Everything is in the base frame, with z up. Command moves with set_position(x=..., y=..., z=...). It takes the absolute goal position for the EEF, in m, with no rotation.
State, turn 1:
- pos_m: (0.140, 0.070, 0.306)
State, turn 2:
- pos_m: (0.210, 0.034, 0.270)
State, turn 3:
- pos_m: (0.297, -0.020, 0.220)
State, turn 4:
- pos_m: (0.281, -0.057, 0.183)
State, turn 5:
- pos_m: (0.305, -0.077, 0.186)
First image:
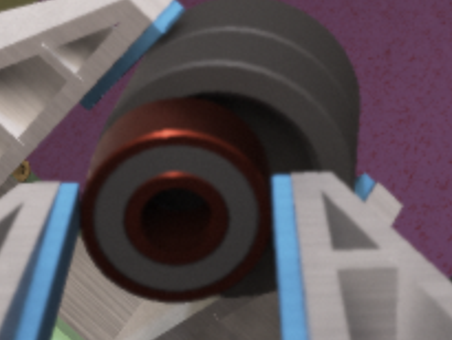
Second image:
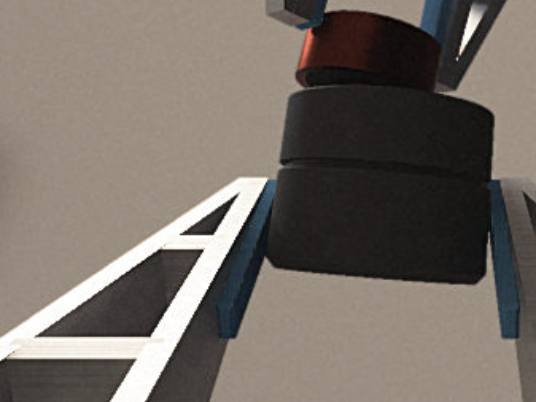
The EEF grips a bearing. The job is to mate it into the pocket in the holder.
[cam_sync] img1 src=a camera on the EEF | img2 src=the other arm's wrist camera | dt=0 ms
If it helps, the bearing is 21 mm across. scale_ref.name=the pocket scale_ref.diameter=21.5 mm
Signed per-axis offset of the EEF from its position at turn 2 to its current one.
(0.095, -0.111, -0.084)

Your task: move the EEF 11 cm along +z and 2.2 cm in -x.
set_position(x=0.283, y=-0.077, z=0.296)
